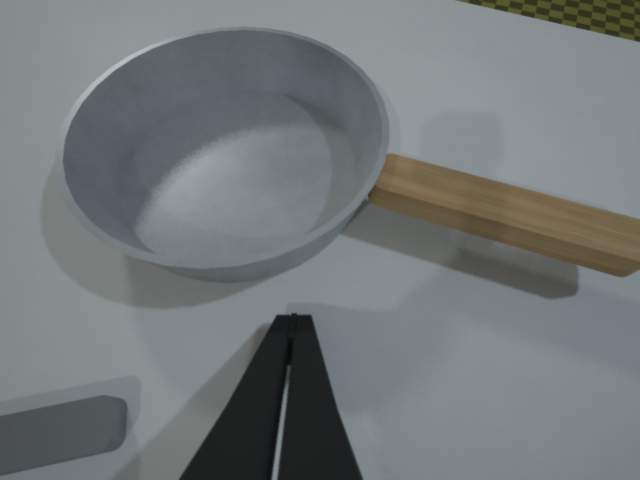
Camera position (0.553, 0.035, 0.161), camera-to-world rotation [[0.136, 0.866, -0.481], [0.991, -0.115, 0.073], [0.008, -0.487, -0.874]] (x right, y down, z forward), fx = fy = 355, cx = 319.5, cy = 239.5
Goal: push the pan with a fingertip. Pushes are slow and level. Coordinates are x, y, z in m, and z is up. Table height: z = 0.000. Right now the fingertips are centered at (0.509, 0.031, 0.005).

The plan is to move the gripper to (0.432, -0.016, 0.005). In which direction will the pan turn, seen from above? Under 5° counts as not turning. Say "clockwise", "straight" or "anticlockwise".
clockwise

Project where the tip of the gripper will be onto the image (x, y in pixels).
(191, 196)
